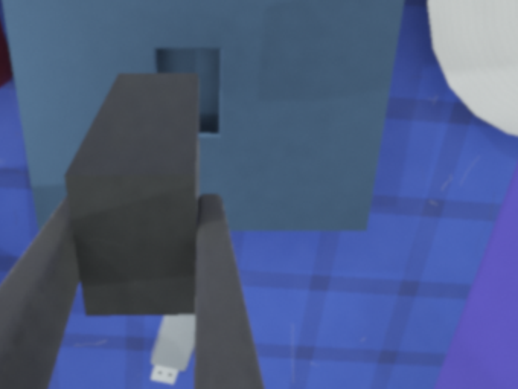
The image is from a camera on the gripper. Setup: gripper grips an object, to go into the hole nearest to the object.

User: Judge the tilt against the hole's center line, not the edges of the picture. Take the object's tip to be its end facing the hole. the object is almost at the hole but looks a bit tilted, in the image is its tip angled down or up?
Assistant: its tip is angled up.

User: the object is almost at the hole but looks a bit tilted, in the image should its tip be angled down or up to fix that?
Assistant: its tip should be angled down.

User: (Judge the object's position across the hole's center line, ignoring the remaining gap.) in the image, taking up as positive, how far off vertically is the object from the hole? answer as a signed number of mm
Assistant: +2.7 mm

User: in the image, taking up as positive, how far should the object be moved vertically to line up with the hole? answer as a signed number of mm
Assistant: -2.7 mm

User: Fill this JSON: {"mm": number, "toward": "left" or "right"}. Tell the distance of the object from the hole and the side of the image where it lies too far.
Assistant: {"mm": 6.6, "toward": "left"}

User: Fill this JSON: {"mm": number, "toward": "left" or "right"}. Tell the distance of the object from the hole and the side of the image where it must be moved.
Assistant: {"mm": 6.6, "toward": "right"}
